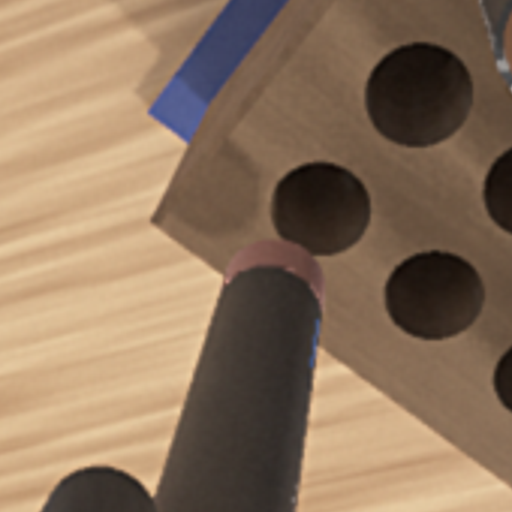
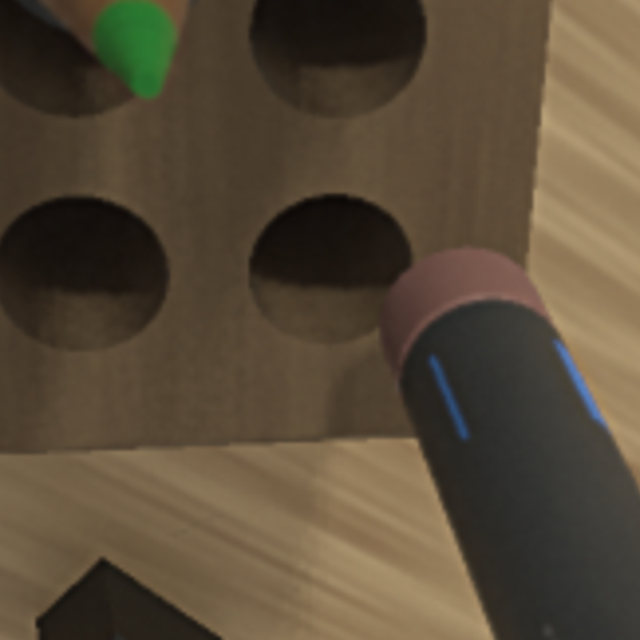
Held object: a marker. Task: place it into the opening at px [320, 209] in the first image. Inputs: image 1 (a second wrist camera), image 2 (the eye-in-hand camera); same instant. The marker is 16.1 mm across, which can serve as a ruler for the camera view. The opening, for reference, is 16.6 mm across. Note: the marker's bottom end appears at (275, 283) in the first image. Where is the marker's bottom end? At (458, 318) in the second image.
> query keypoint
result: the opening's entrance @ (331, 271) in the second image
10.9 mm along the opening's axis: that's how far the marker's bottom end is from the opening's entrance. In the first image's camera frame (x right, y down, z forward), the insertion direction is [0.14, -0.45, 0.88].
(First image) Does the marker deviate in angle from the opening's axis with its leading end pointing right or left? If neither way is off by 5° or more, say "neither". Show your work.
Leading end at (275, 283)
50 mm back along its center line: (236, 455)
If it were straight, that would be at (236, 455)
The difference has a component of 0.0 px right
At about 8.23 px/mm, that's 0.0 / 8.23 = 0.0 mm
Its tail end leans asin(0.0 / 50) = 0° that way
Answer: neither
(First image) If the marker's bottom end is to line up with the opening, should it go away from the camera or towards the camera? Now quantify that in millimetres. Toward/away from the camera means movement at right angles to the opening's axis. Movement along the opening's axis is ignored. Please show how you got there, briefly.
The first image: leading end at (275, 283), opening at (320, 209)
The second image: leading end at (458, 318), opening at (331, 271)
Let g be the gap along the axis, d the offset away from the first image's camera, and s the offset to the right in the first image
s ≈ -4.8 mm
In the first image it looks 12.6 mm out along the axis: 0.36 g + 0.93 d + 0.03 s = 12.6
In the second image it looks 8.2 mm out along the axis: 0.47 g - 0.12 d - 0.87 s = 8.2
Solving: g = 11.0 mm, d = 9.5 mm
Answer: towards, 9.5 mm
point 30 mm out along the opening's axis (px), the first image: (307, 287)
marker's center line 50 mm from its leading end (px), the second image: (592, 615)
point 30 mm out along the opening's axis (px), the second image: (388, 424)
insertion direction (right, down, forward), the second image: [-0.29, -0.61, 0.74]
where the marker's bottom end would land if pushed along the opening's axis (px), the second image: (435, 267)
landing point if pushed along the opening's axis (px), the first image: (281, 256)
